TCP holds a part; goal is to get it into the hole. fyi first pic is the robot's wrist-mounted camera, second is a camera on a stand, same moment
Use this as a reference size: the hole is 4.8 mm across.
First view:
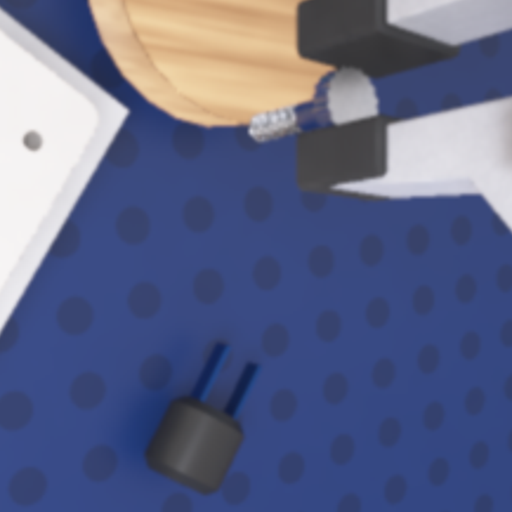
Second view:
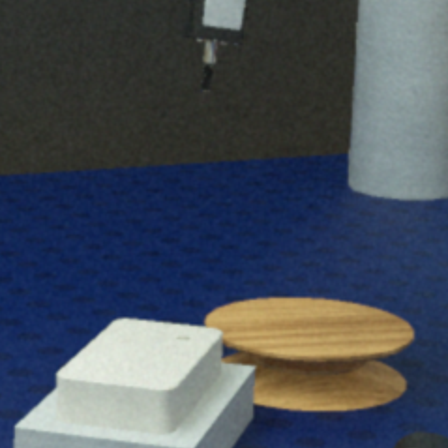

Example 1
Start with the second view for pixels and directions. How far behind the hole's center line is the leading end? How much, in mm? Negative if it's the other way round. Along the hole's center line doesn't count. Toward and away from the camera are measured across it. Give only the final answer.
-3.2

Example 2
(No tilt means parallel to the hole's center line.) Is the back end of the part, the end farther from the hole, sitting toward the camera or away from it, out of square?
Away from it

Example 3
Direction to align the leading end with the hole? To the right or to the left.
left

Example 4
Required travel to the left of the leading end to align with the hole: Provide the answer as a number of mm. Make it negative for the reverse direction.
3.9

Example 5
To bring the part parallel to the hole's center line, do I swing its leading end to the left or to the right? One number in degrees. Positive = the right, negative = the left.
5
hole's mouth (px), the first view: (33, 140)
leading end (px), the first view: (259, 127)
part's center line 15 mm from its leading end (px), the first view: (333, 108)
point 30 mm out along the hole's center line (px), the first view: (87, 129)
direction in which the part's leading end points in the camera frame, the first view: [-0.66, 0.00, 0.75]
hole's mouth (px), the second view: (183, 338)
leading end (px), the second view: (205, 90)
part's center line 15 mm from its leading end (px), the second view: (211, 45)
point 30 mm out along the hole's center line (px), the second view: (186, 253)
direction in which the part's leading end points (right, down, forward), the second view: [-0.13, 0.98, 0.13]
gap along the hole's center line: 86.0 mm
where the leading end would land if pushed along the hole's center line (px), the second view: (194, 341)
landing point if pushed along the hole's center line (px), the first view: (45, 160)
